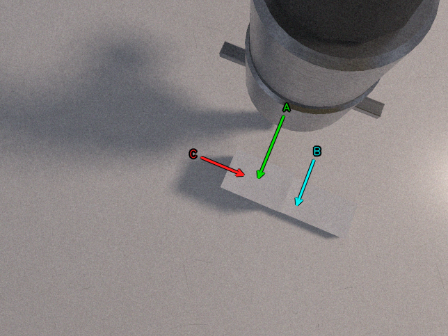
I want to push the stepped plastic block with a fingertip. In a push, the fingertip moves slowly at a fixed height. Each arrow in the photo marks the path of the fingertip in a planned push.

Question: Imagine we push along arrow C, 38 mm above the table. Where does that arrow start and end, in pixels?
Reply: From [201, 157] to [242, 174]

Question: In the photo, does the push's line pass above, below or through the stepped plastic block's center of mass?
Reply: Through it

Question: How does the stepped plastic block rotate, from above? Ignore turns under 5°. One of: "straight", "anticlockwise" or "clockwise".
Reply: straight
